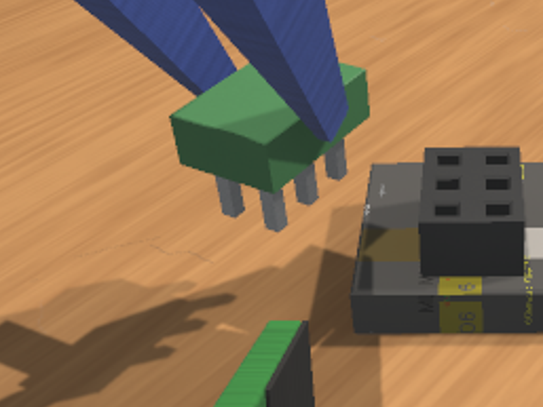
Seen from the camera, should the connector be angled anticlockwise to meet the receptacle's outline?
Yes

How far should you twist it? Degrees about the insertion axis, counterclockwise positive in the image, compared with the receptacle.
+28.4

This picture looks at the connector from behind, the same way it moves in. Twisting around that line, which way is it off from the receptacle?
Clockwise.

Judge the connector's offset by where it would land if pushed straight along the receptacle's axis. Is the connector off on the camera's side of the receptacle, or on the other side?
the camera's side

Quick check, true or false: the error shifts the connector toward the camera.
True

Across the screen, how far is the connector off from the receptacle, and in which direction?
43.7 mm to the left

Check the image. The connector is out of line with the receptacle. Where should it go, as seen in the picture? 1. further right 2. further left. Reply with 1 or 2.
1

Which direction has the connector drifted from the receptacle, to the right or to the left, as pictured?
It has drifted to the left.

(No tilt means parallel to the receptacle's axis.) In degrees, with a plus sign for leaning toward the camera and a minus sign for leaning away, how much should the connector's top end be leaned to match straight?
-3.2°
